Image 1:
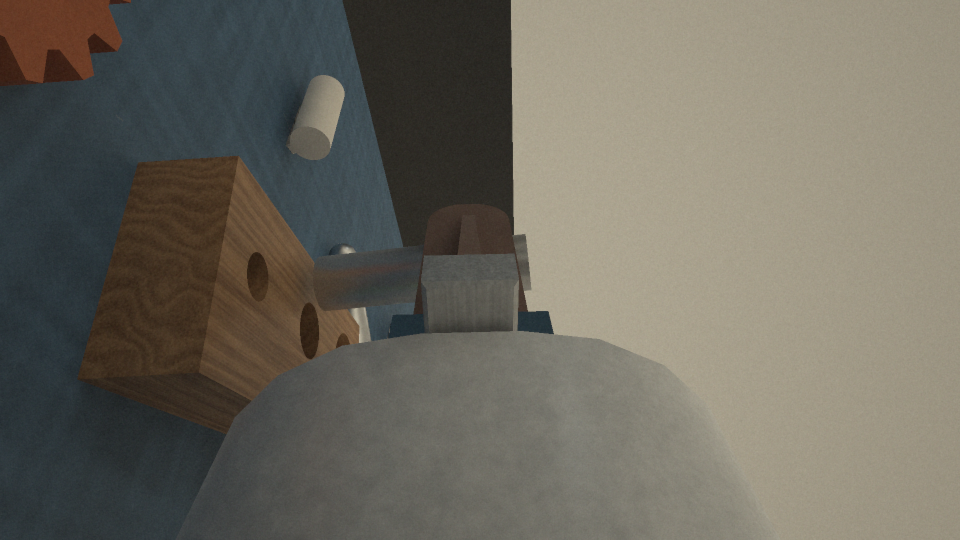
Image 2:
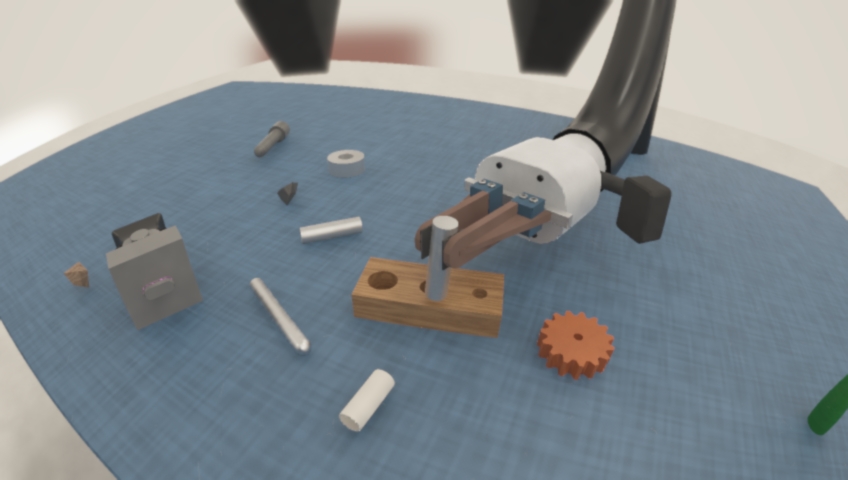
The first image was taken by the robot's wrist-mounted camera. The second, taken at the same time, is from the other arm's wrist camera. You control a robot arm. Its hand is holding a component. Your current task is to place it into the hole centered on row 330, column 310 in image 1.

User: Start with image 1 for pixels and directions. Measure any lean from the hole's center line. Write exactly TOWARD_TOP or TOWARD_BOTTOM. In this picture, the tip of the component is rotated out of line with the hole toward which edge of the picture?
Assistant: TOWARD_BOTTOM

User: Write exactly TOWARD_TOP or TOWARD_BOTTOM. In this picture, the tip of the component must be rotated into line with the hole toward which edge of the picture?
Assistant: TOWARD_TOP

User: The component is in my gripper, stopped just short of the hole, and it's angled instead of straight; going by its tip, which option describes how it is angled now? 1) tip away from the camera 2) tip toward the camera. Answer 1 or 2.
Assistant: 1

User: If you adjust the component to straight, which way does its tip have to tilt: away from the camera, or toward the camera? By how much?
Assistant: Toward the camera, 3 degrees

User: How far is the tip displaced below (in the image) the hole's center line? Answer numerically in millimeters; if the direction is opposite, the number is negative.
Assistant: -12.1

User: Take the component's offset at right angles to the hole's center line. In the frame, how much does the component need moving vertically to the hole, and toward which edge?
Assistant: 12.1 mm, toward the bottom edge
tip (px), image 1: (323, 283)
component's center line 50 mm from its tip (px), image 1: (513, 263)
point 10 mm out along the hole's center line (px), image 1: (347, 328)
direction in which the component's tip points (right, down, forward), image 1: [-0.99, 0.10, 0.08]
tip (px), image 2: (435, 293)
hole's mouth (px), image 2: (430, 286)
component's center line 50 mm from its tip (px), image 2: (444, 228)
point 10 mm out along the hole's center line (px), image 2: (431, 275)
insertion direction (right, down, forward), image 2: [-0.02, 0.84, 0.54]
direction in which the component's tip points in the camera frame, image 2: [-0.08, 0.82, 0.57]
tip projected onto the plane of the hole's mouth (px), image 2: (435, 298)
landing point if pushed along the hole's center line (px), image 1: (307, 284)

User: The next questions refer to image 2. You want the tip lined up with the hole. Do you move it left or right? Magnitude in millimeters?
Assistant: left, 3.7 mm

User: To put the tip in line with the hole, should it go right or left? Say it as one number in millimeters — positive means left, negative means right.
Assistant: +3.7
